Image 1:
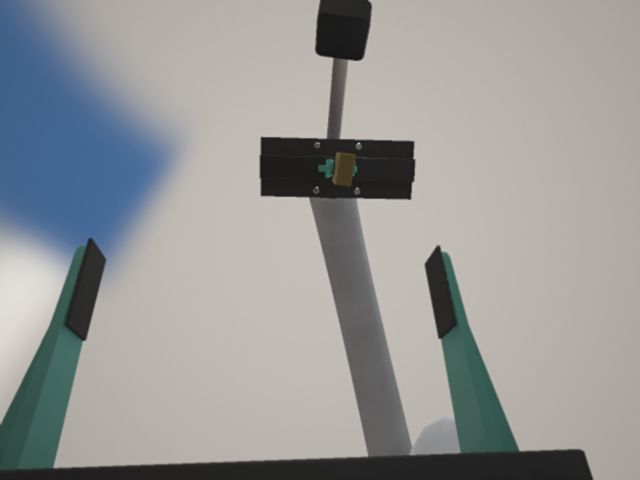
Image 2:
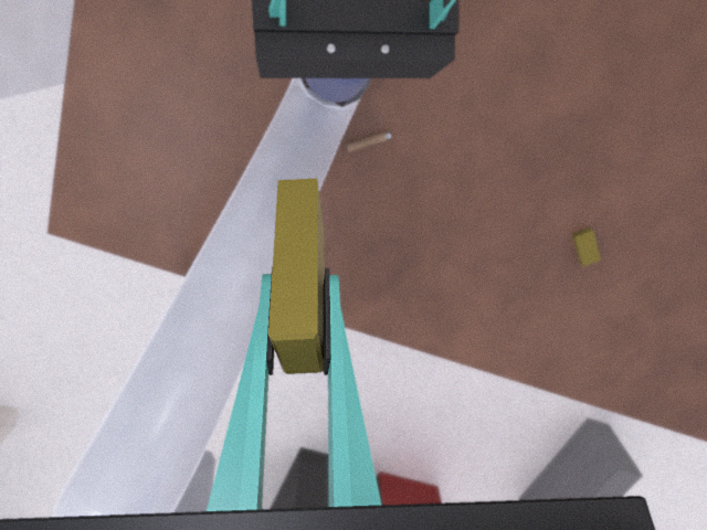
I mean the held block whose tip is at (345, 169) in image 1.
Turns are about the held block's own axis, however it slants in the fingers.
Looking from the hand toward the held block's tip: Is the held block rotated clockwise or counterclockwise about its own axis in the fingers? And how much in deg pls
Counterclockwise, 7°
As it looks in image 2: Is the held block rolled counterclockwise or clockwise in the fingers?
Counterclockwise
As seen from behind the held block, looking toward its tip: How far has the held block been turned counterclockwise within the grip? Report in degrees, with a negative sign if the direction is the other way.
7
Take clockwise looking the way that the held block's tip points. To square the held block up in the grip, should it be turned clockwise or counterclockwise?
Clockwise
